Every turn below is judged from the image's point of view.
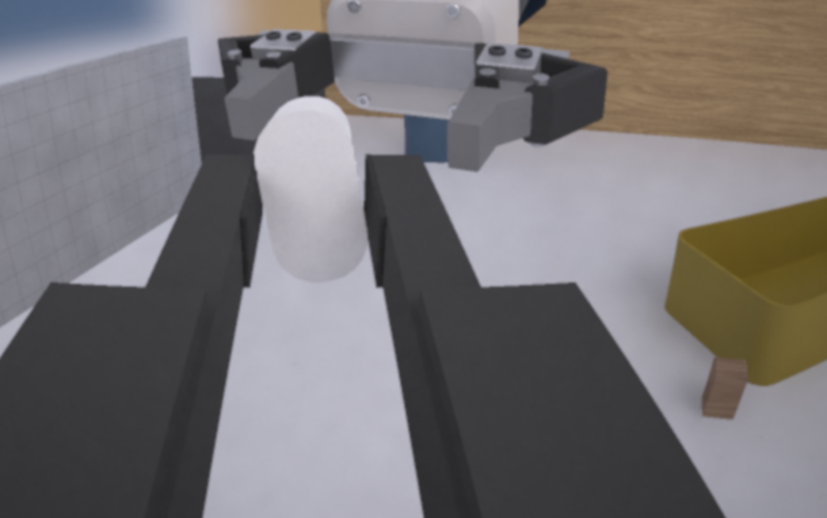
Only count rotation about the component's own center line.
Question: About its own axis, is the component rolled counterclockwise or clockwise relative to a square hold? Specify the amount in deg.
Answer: counterclockwise, 10.2°
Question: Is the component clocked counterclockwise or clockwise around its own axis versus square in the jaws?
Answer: counterclockwise
